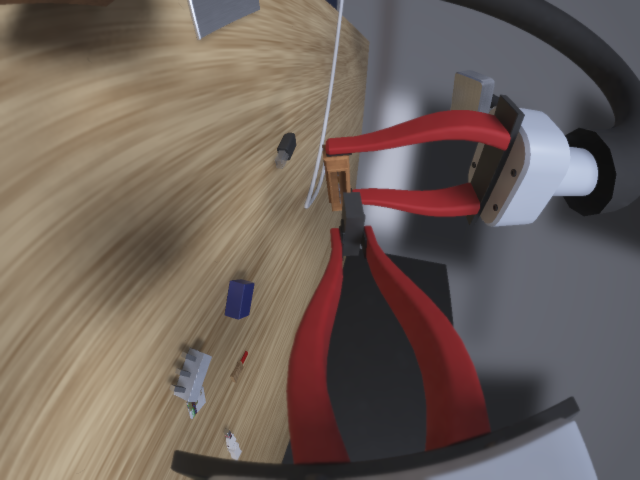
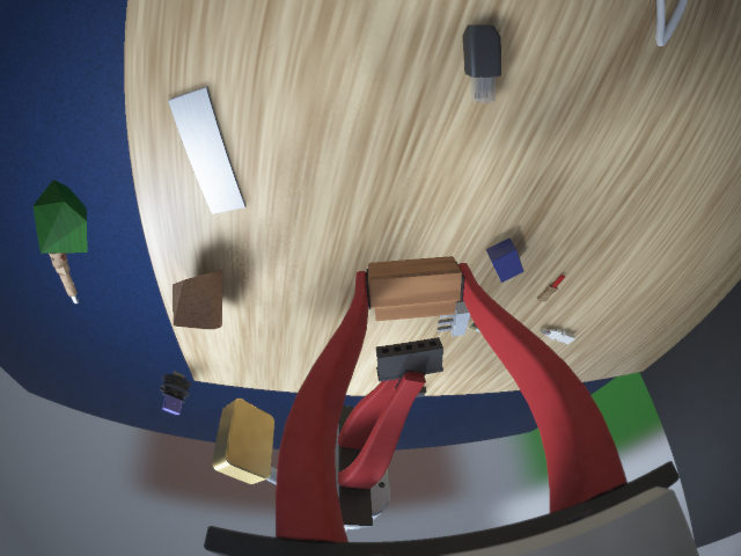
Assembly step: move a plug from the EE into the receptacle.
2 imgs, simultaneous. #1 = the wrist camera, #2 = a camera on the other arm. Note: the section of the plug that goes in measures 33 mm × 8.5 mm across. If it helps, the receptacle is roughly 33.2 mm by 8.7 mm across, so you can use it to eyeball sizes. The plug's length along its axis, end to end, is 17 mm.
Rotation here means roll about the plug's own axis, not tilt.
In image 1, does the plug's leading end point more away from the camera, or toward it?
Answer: away

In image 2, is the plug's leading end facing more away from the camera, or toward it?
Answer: toward

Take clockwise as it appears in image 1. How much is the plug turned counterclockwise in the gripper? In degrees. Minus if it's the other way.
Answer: -2
